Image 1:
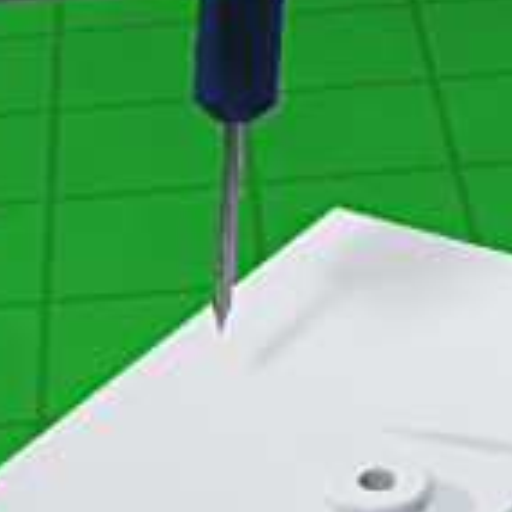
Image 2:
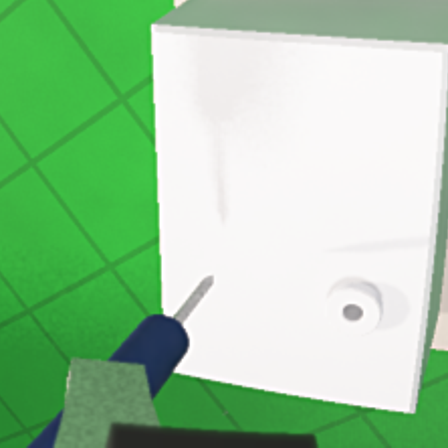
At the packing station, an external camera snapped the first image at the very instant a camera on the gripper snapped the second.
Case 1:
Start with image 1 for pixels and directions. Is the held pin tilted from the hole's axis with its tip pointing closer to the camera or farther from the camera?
Closer
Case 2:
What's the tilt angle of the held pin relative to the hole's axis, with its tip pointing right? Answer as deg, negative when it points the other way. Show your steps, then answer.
Tip at (220, 331)
30 mm back along its center line: (235, 89)
If it were straight, that would be at (201, 99)
The difference has a component of 33.9 px right
At about 9.08 px/mm, that's 33.9 / 9.08 = 3.7 mm
Its back end leans asin(3.7 / 30) = 7° that way, so its tip points left
Answer: -7
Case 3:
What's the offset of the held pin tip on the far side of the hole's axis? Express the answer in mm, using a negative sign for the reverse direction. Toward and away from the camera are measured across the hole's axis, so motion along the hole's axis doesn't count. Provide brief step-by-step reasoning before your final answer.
Image 1: tip at (220, 331), hole at (377, 478)
Image 2: tip at (212, 275), hole at (352, 313)
Let g be the gap along the axis, d the offset away from image 1's camera, and s the offset to the right in image 1
s ≈ -16.9 mm
In image 1 it looks 18.0 mm out along the axis: 0.82 g + 0.58 d + 0.02 s = 18.0
In image 2 it looks 2.3 mm out along the axis: 0.57 g - 0.53 d - 0.62 s = 2.3
Solving: g = 6.5 mm, d = 22.4 mm
Answer: 22.4
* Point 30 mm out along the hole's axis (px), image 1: (369, 242)
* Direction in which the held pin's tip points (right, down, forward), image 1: [-0.05, 0.86, 0.50]
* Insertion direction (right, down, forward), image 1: [0.08, 0.81, 0.58]
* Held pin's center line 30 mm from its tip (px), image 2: (160, 341)
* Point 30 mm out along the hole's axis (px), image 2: (315, 406)
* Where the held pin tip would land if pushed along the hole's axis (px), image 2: (223, 259)
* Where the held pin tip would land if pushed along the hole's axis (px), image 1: (223, 378)
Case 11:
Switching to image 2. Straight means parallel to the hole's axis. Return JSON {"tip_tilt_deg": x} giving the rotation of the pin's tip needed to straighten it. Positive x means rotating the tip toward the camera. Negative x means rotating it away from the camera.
{"tip_tilt_deg": 9}
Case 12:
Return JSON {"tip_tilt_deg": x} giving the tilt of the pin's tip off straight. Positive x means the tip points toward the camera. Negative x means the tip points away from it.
{"tip_tilt_deg": -9}
